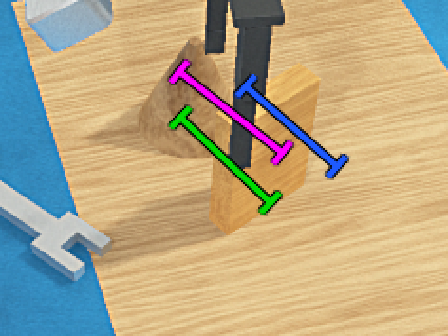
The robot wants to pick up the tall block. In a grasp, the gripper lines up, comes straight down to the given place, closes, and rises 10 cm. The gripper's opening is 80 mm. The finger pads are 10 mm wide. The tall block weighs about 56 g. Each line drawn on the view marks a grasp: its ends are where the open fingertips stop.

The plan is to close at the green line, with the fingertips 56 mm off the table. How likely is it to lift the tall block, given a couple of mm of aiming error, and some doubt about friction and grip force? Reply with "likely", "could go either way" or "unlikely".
likely
